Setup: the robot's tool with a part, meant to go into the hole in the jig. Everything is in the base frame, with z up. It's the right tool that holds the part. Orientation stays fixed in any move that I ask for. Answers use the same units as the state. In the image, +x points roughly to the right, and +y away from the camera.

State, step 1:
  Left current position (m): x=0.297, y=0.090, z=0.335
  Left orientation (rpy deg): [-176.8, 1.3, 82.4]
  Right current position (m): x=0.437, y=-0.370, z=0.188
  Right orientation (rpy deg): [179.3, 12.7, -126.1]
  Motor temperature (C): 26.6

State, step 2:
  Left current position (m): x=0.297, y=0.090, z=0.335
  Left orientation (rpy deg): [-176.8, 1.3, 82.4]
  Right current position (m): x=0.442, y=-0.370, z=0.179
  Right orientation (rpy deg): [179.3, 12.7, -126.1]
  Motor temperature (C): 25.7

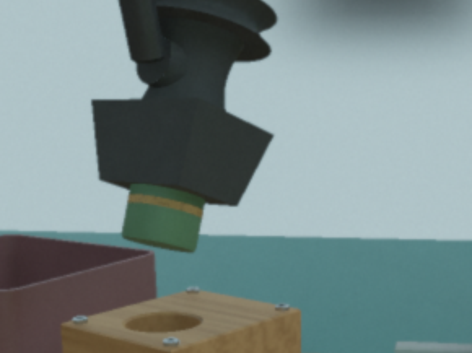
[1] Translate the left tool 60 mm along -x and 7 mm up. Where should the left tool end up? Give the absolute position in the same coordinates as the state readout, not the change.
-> x=0.237, y=0.090, z=0.342
